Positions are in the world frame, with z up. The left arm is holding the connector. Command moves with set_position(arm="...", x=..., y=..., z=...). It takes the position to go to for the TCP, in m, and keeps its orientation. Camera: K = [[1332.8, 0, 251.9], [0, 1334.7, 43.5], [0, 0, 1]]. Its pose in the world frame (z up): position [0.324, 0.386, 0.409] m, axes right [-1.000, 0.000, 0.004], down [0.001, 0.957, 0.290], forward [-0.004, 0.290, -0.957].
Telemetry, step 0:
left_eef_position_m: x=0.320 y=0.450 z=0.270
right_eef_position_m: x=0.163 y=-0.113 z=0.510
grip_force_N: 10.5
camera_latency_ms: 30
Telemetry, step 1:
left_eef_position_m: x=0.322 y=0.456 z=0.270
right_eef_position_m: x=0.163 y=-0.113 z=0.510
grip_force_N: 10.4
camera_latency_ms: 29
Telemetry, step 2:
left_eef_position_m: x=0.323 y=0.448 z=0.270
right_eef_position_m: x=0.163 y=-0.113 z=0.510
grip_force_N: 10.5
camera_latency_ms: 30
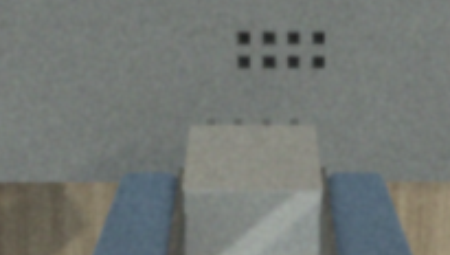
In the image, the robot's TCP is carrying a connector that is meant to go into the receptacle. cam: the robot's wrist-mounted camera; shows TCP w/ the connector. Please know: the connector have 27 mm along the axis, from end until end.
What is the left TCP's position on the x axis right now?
0.323
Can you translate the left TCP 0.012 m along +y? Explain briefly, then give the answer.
Now at x=0.323 y=0.448 z=0.270
Move by x=0.000 y=0.012 z=0.000
x: 0.323 + 0.000 = 0.323
y: 0.448 + 0.012 = 0.460
z: 0.270 + 0.000 = 0.270
Answer: set_position(arm="left", x=0.323, y=0.460, z=0.270)
